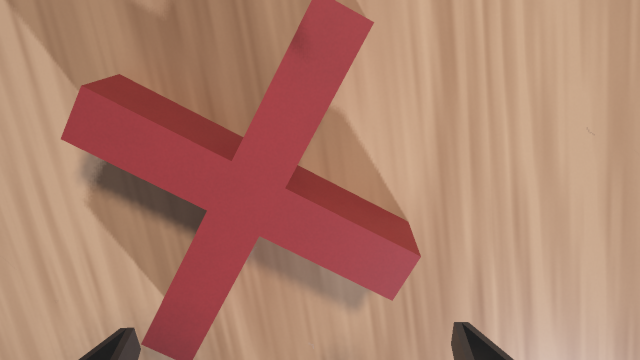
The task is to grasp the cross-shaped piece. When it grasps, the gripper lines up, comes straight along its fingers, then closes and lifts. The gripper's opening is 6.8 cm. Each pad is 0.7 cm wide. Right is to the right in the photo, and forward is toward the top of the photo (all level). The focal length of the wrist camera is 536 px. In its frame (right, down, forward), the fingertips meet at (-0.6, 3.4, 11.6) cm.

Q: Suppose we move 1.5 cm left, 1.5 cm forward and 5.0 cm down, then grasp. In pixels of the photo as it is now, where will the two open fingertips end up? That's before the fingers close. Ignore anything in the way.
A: (140, 195) and (369, 190)

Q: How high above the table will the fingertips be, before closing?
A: 1.9 cm

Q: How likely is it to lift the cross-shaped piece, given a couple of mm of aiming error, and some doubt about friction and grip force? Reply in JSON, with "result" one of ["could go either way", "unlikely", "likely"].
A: {"result": "likely"}

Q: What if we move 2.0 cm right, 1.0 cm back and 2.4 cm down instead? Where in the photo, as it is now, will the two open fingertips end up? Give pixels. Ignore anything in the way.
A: (246, 318) and (504, 314)

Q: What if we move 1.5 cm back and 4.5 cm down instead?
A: (193, 292) and (416, 288)

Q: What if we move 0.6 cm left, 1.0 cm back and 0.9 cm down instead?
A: (129, 350) and (414, 345)
